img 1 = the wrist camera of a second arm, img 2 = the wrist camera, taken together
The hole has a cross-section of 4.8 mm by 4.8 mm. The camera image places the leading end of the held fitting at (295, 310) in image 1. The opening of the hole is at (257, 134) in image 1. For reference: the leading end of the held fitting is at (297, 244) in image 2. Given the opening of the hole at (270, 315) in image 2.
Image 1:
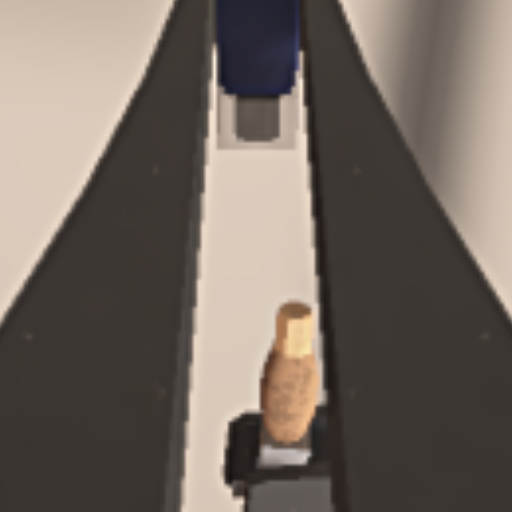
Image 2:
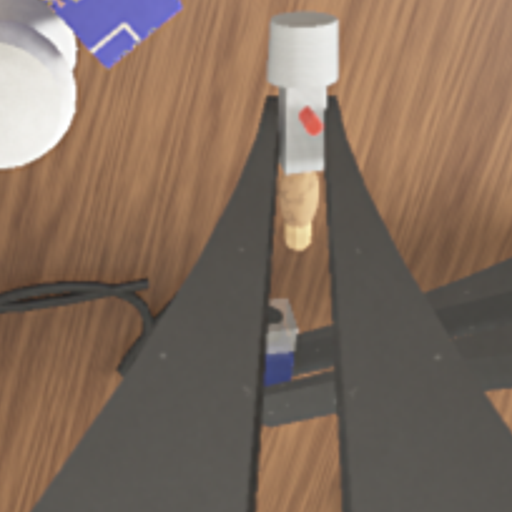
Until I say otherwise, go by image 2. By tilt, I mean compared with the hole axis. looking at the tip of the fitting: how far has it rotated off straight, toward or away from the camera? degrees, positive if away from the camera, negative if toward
-3°
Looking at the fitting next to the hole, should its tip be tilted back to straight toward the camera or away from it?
Its tip should be tilted back away from the camera.
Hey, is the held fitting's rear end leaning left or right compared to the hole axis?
Left
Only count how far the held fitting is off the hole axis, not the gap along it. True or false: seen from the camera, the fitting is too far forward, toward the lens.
True
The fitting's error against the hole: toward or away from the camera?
Toward
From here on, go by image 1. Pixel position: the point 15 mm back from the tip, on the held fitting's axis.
(285, 423)
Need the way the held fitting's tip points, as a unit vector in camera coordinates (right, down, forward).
[0.07, -0.96, -0.28]
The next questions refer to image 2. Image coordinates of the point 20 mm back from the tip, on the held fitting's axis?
(300, 142)
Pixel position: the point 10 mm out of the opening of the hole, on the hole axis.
(274, 274)
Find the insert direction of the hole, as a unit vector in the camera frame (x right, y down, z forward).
[-0.08, 0.88, 0.47]
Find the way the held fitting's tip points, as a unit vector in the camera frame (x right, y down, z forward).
[-0.02, 0.91, 0.42]
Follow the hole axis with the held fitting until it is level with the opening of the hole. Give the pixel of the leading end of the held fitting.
(288, 329)
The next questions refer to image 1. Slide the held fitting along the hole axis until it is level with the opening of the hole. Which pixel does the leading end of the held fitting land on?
(297, 142)
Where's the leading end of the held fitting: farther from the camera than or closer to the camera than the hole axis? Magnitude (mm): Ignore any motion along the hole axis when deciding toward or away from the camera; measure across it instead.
2.4 mm closer
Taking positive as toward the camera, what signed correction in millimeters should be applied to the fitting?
-2.4 mm
